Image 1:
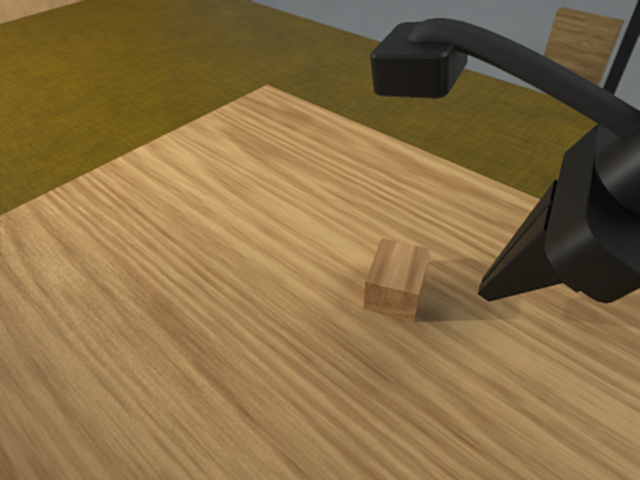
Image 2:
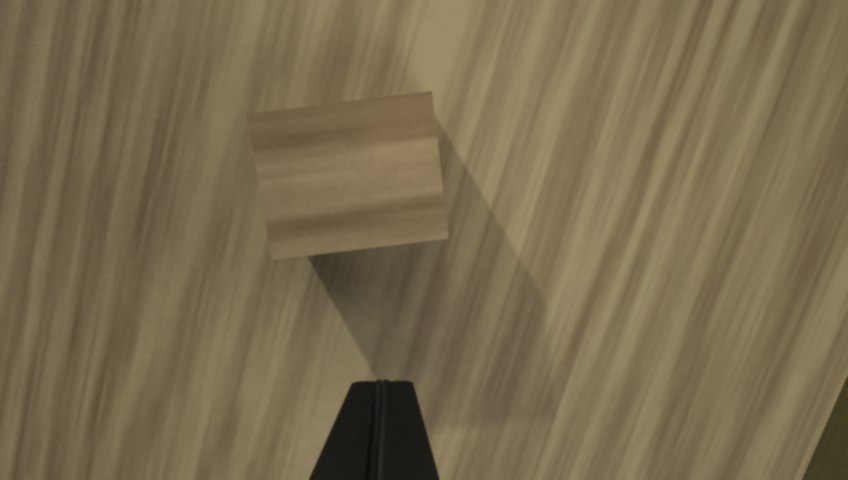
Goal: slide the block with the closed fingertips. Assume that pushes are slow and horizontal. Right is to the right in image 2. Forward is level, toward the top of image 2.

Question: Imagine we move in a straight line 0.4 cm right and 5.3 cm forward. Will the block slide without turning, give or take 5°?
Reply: No.

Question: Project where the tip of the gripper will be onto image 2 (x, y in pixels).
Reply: (394, 203)

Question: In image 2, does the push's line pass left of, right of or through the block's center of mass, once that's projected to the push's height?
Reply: Right of it

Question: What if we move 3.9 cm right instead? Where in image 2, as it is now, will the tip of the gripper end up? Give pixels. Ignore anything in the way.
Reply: (519, 388)

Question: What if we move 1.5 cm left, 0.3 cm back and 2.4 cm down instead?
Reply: (343, 366)

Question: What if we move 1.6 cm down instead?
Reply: (386, 366)

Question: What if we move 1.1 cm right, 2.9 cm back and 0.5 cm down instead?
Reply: (420, 471)
